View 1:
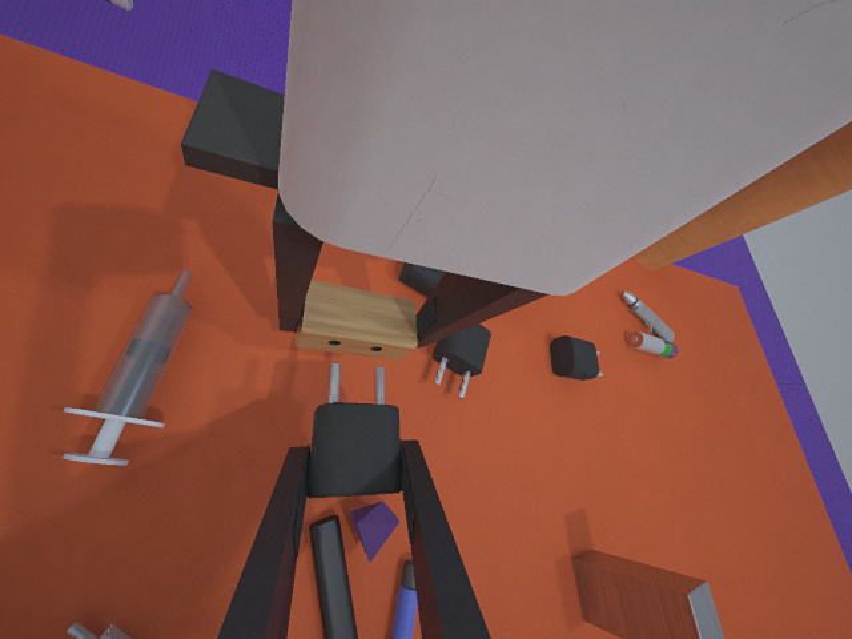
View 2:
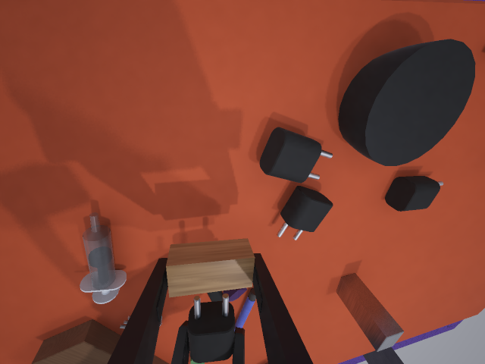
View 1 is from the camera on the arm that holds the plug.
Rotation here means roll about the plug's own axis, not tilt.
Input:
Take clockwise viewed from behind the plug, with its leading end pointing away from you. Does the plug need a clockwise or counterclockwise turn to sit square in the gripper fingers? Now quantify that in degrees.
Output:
Counterclockwise, 14 degrees
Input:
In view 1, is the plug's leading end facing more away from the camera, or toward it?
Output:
Away
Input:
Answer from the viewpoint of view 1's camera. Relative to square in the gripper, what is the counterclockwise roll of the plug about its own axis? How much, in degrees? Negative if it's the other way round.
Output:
-14
